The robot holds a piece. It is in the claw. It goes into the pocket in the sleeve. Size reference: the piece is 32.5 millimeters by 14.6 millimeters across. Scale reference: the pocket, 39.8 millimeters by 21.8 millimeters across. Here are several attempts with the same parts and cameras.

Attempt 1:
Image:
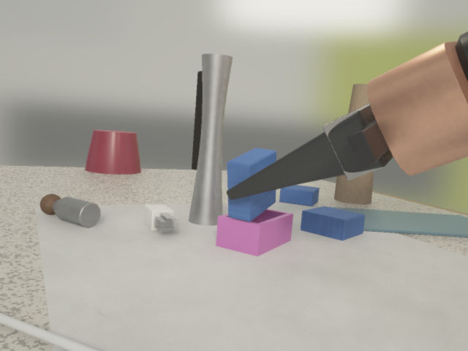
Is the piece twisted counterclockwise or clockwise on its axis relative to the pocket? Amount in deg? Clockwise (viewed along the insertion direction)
0°
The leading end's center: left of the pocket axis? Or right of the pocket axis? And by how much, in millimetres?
3.0 mm left
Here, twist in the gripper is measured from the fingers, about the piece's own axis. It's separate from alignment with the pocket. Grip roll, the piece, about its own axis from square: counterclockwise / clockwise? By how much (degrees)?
0°
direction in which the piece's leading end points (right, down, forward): [0.02, 0.95, 0.33]
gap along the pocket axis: 3.8 mm

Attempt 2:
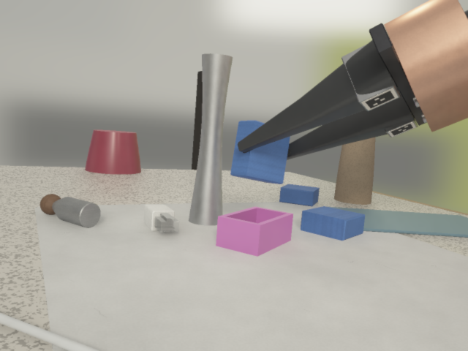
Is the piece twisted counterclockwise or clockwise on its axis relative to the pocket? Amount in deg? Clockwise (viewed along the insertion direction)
18° clockwise
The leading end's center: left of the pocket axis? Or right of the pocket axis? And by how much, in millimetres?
2.1 mm left
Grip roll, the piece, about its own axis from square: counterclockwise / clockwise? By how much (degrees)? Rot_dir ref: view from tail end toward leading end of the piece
18° clockwise
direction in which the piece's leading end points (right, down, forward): [-0.16, 0.99, -0.05]
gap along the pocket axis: 20.8 mm

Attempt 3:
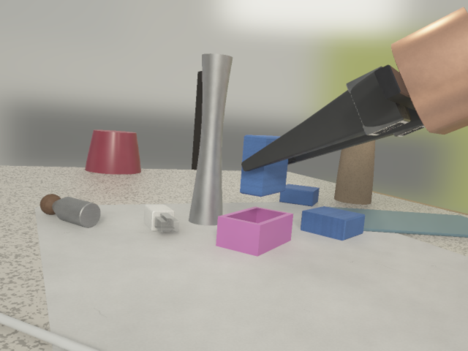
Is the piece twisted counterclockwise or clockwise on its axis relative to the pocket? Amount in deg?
0°
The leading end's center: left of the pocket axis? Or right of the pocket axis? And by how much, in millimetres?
2.4 mm right
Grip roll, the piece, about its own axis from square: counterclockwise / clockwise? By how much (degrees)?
0°
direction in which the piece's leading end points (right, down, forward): [-0.07, 0.99, 0.12]
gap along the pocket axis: 14.4 mm

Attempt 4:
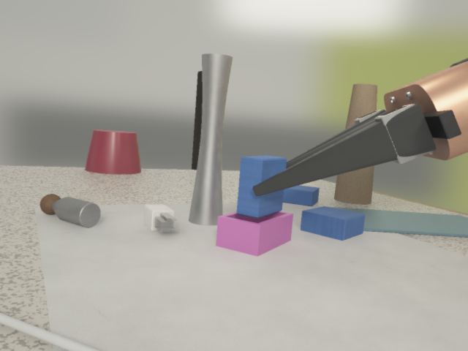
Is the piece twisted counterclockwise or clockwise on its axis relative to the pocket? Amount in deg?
0°
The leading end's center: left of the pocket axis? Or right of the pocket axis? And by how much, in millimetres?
1.5 mm right
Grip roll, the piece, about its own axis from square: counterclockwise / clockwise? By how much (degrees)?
25° clockwise
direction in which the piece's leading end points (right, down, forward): [-0.08, 0.99, 0.12]
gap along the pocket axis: 1.6 mm

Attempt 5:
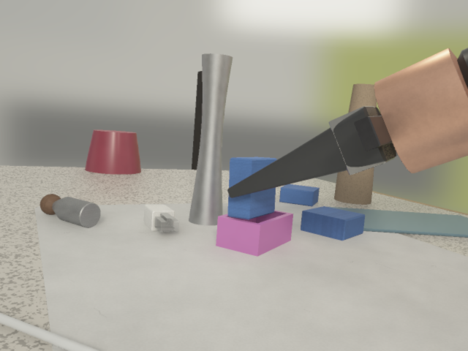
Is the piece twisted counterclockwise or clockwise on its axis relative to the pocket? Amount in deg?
0°
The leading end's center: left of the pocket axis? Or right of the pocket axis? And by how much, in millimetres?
3.4 mm left
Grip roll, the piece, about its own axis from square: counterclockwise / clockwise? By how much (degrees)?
0°
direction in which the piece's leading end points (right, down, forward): [-0.04, 1.00, 0.08]
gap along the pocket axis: 1.1 mm
